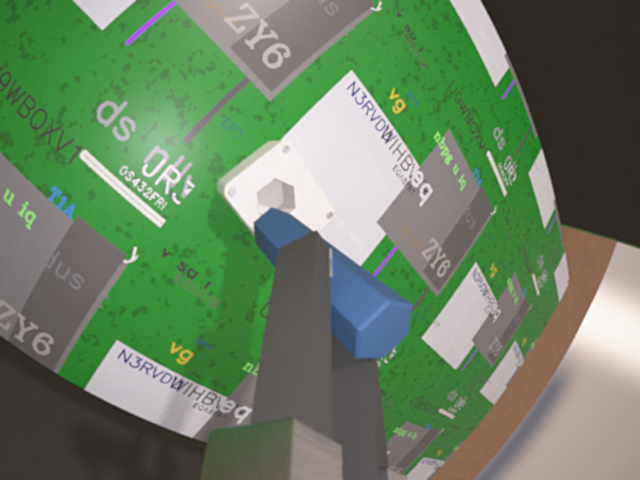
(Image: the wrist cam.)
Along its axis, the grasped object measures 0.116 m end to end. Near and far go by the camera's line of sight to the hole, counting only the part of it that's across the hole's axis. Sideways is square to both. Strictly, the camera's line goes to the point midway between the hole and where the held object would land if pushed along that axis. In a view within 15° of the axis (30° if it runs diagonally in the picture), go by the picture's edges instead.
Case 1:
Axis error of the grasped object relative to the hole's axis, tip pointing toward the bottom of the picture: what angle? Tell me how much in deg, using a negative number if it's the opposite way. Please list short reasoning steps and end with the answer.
Tip at (272, 228)
50 mm back along its center line: (307, 260)
If it were straight, that would be at (305, 251)
The difference has a component of 7.5 px toward the bottom of the picture
At about 1.93 px/mm, that's 7.5 / 1.93 = 3.9 mm
Its back end leans asin(3.9 / 50) = 4° that way, so its tip points toward the top of the picture
Final answer: -4

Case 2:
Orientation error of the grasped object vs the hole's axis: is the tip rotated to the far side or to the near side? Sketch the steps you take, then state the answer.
Tip at (272, 228)
50 mm back along its center line: (307, 260)
If it were straight, that would be at (305, 251)
The difference has a component of 6.8 px to the far side
At about 1.65 px/mm, that's 6.8 / 1.65 = 4.1 mm
Its back end leans asin(4.1 / 50) = 5° that way, so its tip points to the near side
Final answer: near side

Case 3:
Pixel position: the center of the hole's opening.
(276, 200)

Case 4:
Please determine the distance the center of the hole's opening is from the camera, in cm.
21.9 cm

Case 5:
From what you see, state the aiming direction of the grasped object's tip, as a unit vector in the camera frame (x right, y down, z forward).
[-0.49, -0.35, 0.80]

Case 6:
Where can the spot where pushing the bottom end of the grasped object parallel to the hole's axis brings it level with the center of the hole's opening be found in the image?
(269, 225)
